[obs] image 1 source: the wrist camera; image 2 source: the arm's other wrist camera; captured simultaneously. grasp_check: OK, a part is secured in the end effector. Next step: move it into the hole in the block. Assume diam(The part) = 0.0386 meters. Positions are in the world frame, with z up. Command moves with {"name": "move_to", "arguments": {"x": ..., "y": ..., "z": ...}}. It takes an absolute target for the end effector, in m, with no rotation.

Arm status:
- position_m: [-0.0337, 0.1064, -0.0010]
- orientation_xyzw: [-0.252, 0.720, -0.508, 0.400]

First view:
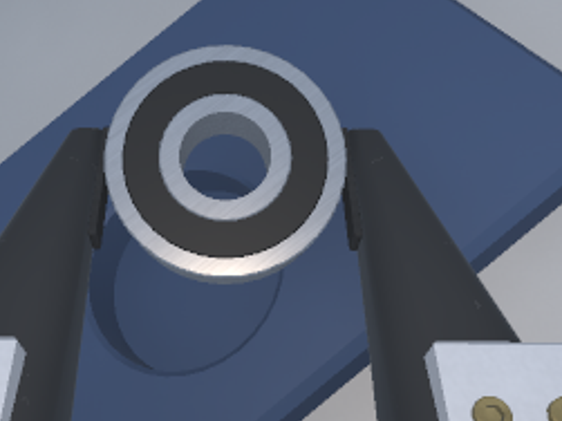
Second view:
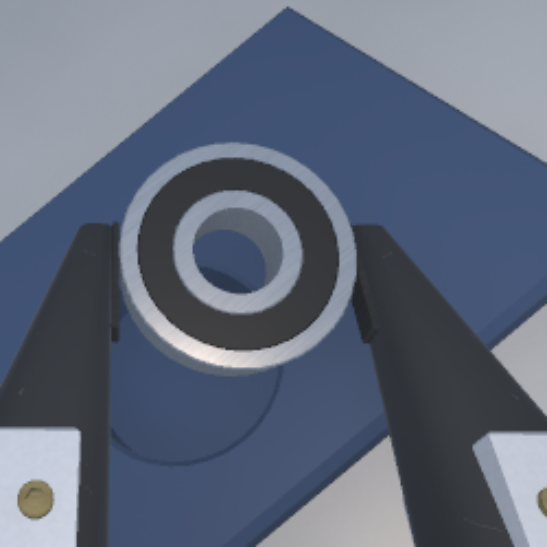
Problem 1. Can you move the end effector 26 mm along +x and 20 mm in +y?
{"name": "move_to", "arguments": {"x": -0.0077, "y": 0.1264, "z": -0.0010}}
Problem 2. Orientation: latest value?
[-0.252, 0.720, -0.508, 0.400]
